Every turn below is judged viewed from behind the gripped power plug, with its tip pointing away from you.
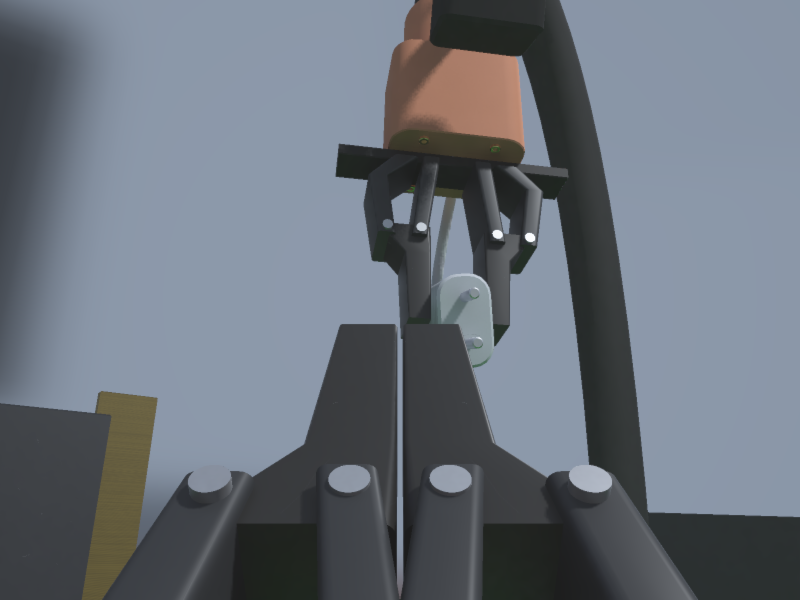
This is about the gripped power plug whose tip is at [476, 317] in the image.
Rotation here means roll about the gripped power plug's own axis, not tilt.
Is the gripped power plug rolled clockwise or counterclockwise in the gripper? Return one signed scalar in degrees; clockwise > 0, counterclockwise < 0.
7

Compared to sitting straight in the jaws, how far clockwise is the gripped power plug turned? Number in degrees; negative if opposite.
7

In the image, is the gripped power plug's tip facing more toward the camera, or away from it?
toward
